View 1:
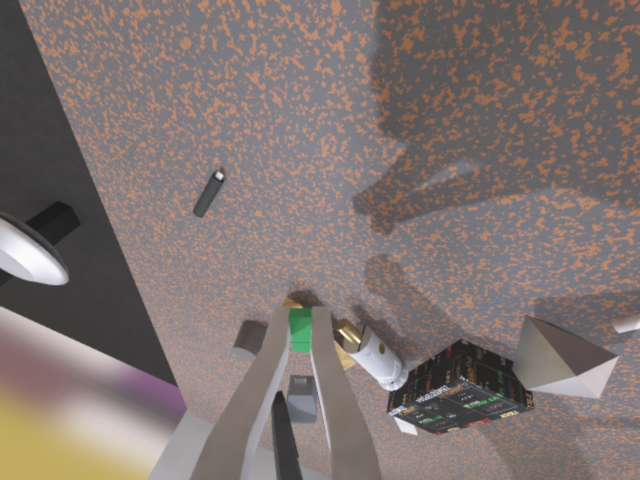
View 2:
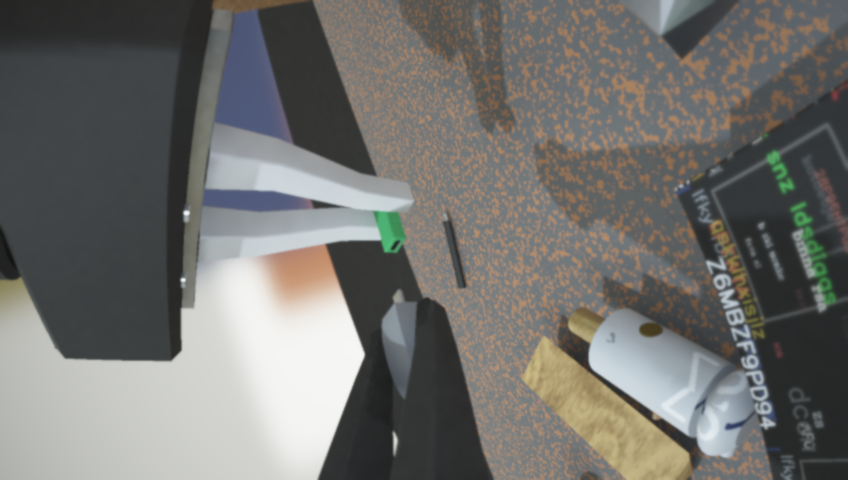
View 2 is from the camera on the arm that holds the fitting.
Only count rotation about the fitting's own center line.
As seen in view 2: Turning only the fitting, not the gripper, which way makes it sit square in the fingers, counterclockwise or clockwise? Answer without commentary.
Clockwise

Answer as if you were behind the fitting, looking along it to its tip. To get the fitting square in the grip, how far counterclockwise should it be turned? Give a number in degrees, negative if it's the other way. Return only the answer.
-23

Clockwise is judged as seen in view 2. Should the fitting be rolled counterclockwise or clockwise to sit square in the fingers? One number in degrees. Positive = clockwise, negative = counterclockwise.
+23

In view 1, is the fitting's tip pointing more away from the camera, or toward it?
Toward

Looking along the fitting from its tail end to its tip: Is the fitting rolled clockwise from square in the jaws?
No
